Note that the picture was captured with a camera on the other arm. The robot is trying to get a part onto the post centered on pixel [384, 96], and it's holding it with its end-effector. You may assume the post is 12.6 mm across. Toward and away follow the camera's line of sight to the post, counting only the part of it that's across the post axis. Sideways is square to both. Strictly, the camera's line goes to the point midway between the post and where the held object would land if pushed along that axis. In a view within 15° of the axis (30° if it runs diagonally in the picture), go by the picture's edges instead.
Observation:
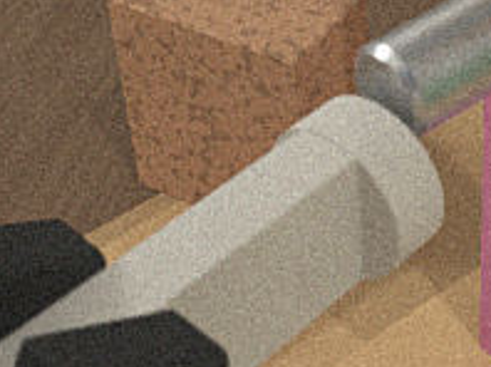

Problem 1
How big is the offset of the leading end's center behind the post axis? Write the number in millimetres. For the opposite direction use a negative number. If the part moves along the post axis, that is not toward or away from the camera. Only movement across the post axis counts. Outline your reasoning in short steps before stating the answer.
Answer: Leading end at (380, 168), post at (384, 96)
Gap along the axis ≈ 1.4 mm
Pushed straight on, it lands at (388, 163)
Its miss has a component of 29.9 px away from the viewer
Scale that way ≈ 4.2 px/mm
Offset = 29.9 / 4.2 = 7.1 mm
Answer: 7.1

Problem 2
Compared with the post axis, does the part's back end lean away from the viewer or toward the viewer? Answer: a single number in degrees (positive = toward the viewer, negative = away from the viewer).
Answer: 5

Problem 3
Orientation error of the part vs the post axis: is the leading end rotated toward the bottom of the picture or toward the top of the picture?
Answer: Up
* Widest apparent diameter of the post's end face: 90 px
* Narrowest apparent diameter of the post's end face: 46 px
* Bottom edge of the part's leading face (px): (428, 238)
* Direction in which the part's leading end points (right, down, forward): [0.63, -0.44, 0.64]
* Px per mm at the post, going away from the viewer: 4.4
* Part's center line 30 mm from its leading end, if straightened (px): (169, 297)
